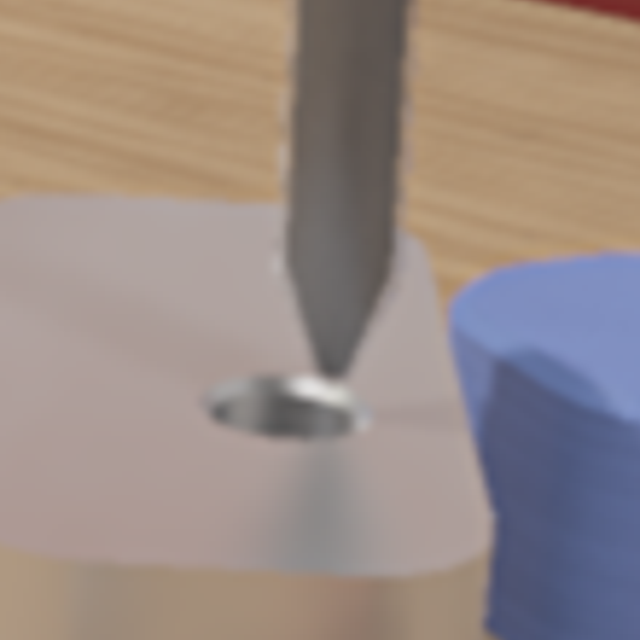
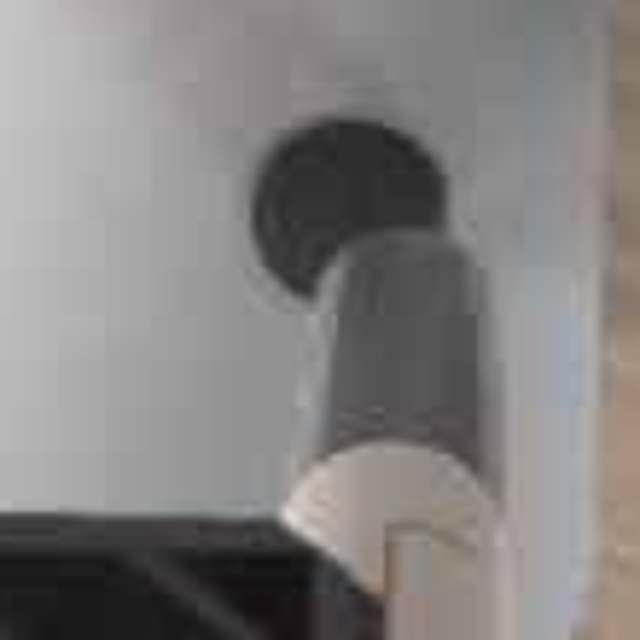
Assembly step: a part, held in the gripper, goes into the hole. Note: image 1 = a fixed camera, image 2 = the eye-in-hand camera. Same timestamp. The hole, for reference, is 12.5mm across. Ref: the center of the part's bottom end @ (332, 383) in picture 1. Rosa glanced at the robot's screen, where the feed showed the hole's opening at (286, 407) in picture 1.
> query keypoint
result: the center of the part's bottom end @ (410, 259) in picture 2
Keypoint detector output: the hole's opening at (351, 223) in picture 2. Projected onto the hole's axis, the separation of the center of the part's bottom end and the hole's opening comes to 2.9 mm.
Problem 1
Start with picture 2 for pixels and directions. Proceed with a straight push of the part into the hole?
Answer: No. Shift the part 3.6 mm left and 1.2 mm closer to the camera. Then slide it straight in.

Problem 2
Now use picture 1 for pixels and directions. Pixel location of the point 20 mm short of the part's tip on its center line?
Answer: (345, 154)

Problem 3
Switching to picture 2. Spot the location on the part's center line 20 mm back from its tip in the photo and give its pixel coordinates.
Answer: (402, 386)

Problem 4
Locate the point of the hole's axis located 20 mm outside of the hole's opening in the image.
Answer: (345, 351)

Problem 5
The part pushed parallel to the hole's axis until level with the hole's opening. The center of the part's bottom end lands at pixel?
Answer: (410, 242)

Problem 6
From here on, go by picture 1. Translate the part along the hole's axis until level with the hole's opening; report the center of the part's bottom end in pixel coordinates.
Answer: (329, 415)

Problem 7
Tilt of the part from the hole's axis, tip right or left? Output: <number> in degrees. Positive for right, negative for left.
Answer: 2

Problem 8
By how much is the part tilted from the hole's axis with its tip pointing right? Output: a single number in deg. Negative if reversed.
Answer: 2
